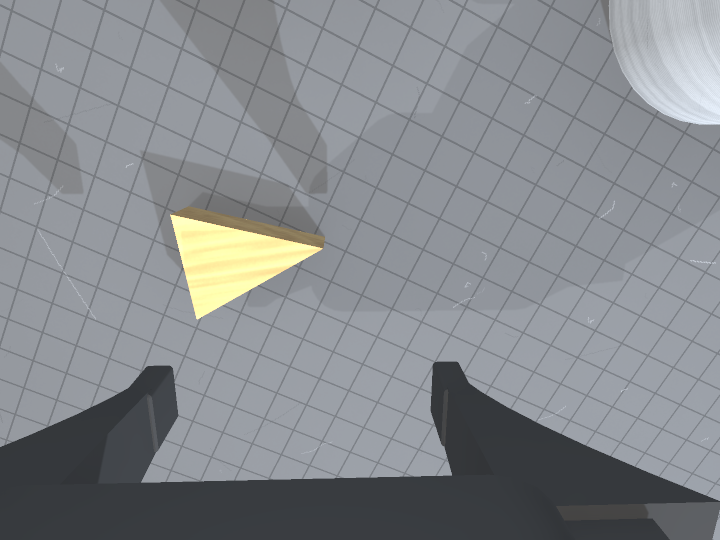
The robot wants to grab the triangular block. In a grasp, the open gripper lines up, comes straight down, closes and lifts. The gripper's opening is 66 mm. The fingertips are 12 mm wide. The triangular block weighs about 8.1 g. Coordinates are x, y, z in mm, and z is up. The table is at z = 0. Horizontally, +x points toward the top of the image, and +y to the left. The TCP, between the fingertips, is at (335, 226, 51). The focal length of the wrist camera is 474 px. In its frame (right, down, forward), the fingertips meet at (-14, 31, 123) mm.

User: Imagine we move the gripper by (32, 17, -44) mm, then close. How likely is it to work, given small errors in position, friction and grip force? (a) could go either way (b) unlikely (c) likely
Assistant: c

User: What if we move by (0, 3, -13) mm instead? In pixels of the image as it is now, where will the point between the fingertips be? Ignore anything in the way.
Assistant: (298, 366)

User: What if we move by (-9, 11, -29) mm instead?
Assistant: (278, 368)
